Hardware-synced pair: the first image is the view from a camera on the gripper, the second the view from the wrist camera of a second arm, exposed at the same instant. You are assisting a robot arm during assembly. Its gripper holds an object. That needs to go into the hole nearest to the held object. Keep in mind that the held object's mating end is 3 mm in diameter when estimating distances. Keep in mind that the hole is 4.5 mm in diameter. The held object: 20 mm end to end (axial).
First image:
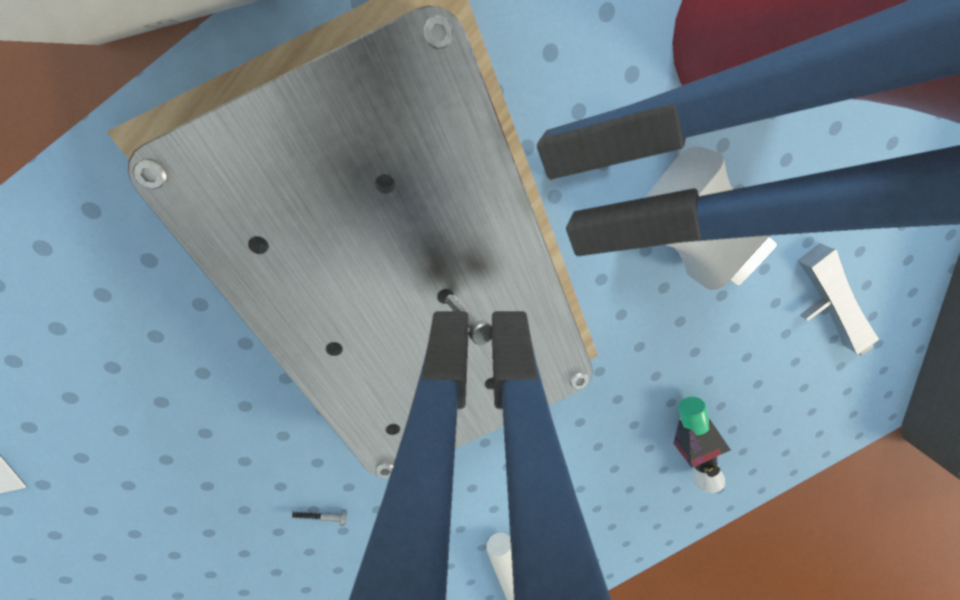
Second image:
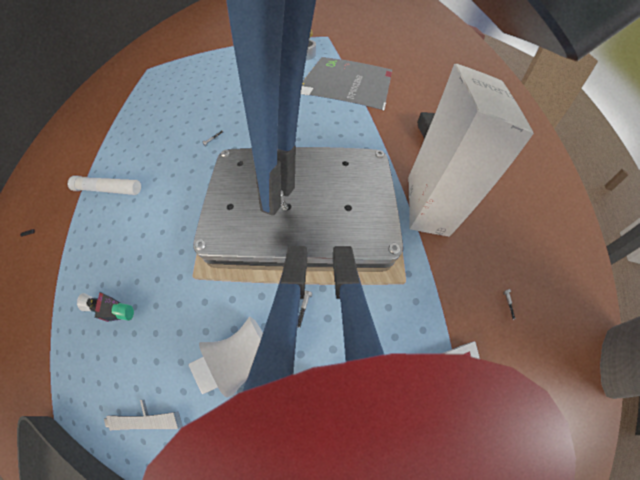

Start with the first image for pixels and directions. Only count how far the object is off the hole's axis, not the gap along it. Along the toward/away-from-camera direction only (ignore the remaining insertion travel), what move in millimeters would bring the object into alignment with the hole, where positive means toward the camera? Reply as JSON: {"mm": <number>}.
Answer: {"mm": 1.1}
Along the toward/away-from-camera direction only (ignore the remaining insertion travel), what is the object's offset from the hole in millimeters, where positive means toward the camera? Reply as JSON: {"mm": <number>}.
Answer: {"mm": -1.1}
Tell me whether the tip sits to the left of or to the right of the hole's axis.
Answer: Right
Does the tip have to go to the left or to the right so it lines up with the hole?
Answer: Left
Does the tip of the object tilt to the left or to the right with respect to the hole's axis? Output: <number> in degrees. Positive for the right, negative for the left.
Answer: -14.7
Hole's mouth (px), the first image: (445, 296)
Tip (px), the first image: (450, 299)
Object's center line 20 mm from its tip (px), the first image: (483, 334)
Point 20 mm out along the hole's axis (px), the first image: (455, 335)
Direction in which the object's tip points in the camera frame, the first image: [-0.43, -0.40, 0.81]
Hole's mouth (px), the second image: (287, 206)
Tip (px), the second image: (285, 207)
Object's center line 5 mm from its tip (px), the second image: (283, 204)
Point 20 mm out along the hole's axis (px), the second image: (284, 183)
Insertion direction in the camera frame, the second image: [-0.02, 0.45, 0.90]
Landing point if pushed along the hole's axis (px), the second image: (285, 208)
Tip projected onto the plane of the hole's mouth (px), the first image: (450, 298)
